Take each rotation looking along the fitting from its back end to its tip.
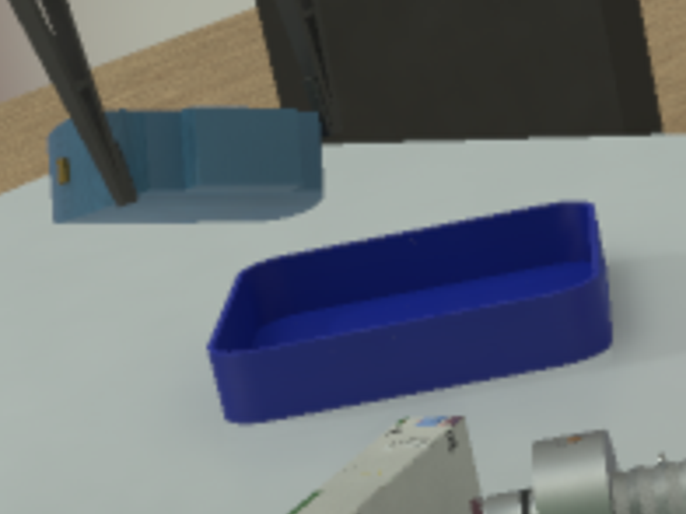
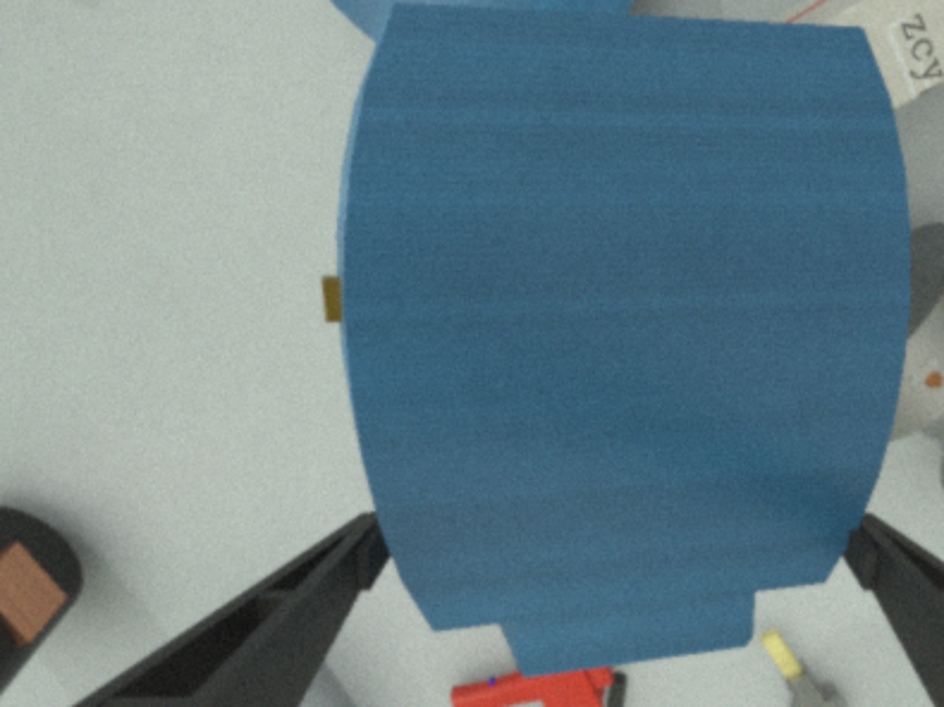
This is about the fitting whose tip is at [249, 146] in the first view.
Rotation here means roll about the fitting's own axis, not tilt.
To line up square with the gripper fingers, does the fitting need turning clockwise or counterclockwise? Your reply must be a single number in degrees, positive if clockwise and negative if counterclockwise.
17
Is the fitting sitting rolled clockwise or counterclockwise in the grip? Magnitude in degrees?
17° counterclockwise
